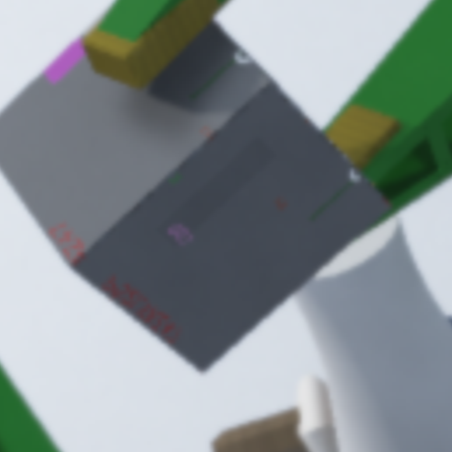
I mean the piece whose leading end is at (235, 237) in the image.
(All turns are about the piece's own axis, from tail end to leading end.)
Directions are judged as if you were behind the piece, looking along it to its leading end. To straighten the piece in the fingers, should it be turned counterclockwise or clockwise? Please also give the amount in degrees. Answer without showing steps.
17 deg counterclockwise
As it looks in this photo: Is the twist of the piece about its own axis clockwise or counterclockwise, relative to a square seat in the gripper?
Counterclockwise
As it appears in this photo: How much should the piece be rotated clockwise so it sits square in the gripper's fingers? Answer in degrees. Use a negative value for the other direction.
17
